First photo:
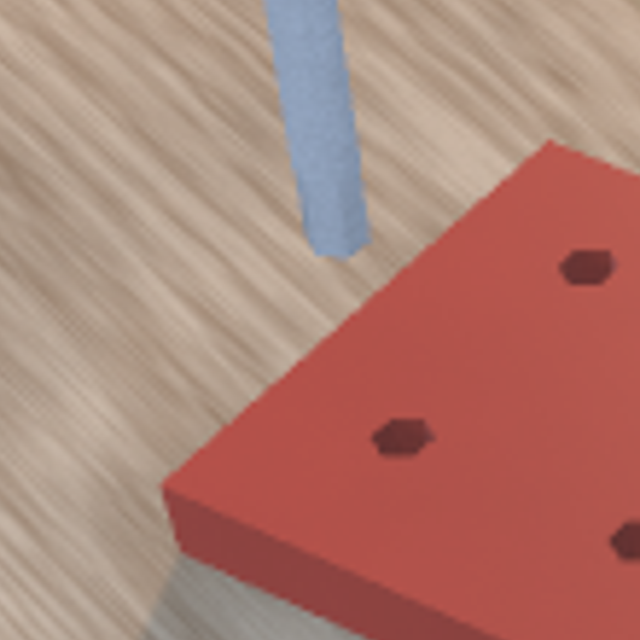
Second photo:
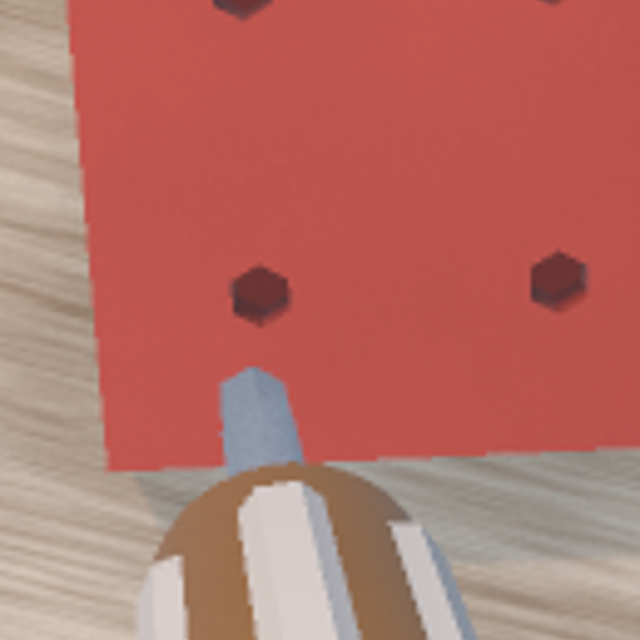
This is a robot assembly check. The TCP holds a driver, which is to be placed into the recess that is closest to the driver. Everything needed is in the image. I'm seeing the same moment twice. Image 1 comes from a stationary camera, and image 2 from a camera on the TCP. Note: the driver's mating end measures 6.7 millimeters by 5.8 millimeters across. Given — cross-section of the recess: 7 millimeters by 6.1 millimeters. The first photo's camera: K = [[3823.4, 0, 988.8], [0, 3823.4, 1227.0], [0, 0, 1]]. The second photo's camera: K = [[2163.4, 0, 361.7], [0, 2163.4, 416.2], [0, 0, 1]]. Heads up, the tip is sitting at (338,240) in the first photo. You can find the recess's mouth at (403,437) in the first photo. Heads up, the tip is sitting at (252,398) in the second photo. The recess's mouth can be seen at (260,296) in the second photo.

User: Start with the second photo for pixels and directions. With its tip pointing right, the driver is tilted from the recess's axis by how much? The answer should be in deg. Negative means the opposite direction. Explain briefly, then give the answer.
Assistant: Tip at (252,398)
50 mm back along its center line: (295,614)
If it were straight, that would be at (223,609)
The difference has a component of 71.1 px right
At about 13.95 px/mm, that's 71.1 / 13.95 = 5.1 mm
Its back end leans asin(5.1 / 50) = 6° that way, so its tip points left
=> -6
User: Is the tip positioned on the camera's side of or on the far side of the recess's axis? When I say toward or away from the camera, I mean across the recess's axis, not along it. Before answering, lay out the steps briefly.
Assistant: The second photo: tip at (252,398), recess at (260,296)
The first photo: tip at (338,240), recess at (403,437)
Let g be the gap along the axis, d the offset away from the second photo's camera, and s the offset to the right in the second photo
s ≈ 0.6 mm
In the second photo it looks 9.5 mm out along the axis: 0.26 g + 0.97 d = 9.5
In the first photo it looks 19.9 mm out along the axis: 0.77 g - 0.33 d - 0.54 s = 19.9
Solving: g = 27.3 mm, d = 2.5 mm
=> Far side
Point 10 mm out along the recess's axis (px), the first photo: (385,362)
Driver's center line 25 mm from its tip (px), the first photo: (306,34)
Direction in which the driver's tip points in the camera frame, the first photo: [-0.02, 0.56, 0.83]
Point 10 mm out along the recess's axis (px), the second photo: (257,322)
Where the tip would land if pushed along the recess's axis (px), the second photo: (262,320)
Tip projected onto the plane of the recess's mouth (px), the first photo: (388,451)
